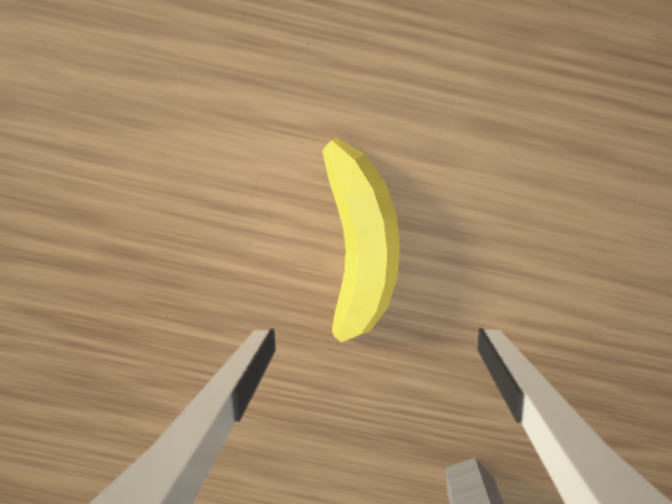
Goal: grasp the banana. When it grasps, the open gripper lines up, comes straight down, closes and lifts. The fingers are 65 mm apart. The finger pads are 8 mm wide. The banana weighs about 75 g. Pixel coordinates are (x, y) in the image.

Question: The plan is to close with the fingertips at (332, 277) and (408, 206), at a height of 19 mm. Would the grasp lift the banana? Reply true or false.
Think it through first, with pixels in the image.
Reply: Way in: clear.
The fingers overlap it by 11 mm from their tips.
They meet a corner or a slope.
That's too steep for friction to hold.
Answer: false
